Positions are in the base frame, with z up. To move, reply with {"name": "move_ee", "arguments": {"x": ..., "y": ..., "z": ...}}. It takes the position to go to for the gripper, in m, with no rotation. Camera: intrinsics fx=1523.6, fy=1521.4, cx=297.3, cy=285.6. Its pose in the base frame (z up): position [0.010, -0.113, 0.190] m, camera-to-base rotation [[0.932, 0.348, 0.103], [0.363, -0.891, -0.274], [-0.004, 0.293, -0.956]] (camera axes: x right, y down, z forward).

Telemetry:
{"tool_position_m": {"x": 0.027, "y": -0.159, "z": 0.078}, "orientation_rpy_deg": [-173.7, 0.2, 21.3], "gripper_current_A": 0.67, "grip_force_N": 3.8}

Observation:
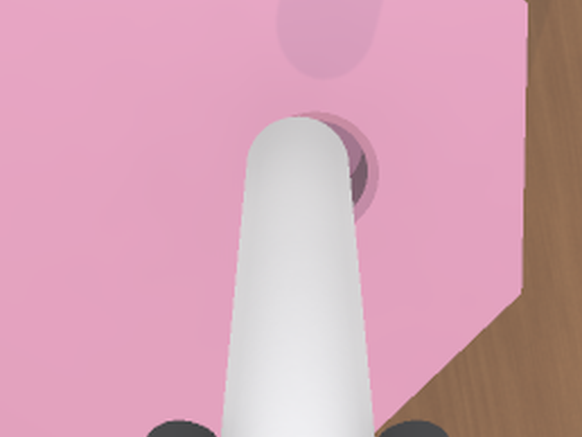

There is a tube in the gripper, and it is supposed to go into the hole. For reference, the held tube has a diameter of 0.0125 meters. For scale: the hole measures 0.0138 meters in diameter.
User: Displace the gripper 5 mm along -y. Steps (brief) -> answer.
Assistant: Now at {"x": 0.027, "y": -0.159, "z": 0.078}
Move by {"x": 0.000, "y": -0.005, "z": 0.000}
x: 0.027 + 0.000 = 0.027
y: -0.159 - 0.005 = -0.164
z: 0.078 + 0.000 = 0.078
=> {"name": "move_ee", "arguments": {"x": 0.027, "y": -0.164, "z": 0.078}}
